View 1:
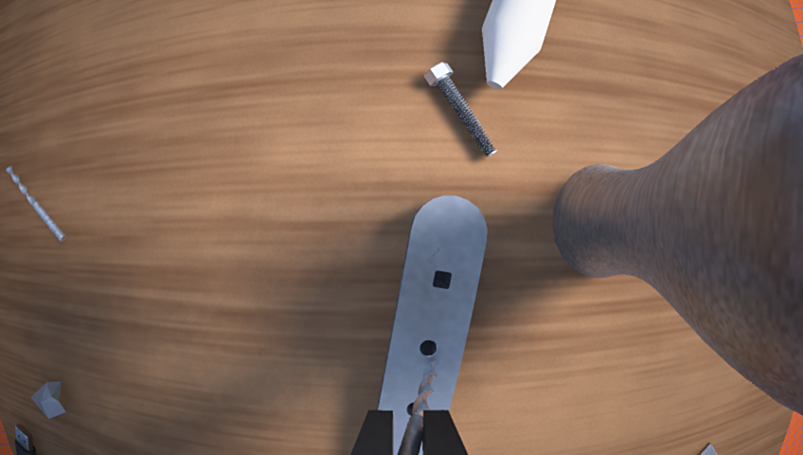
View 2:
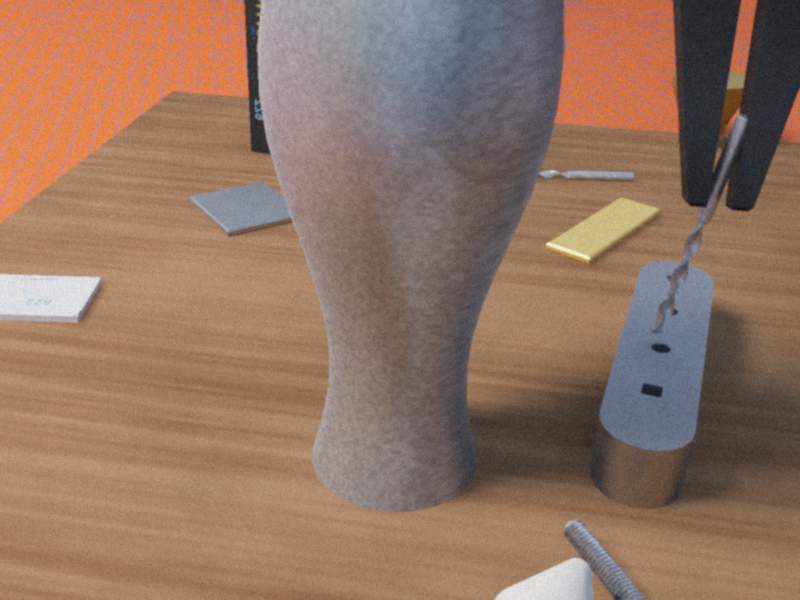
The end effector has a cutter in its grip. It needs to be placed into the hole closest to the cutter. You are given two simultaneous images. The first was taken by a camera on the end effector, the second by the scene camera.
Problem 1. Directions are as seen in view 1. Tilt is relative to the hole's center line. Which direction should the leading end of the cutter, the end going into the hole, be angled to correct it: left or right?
left
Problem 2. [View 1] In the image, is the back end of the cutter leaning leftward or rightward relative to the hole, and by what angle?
Leftward, 10°
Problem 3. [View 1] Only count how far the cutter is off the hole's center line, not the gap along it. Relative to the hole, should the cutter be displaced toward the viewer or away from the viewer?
Toward the viewer
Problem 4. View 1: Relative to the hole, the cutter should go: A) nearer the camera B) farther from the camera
A
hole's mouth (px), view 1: (428, 348)
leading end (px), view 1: (432, 364)
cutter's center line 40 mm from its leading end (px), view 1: (412, 440)
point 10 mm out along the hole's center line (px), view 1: (430, 360)
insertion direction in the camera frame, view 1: [0.00, -0.03, 1.00]
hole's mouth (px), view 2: (660, 347)
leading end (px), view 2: (656, 331)
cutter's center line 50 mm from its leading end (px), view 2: (729, 154)
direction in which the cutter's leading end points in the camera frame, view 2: [-0.20, 0.85, 0.49]
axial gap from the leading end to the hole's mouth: 2 mm
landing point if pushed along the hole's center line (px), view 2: (654, 338)
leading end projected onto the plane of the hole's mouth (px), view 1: (432, 361)
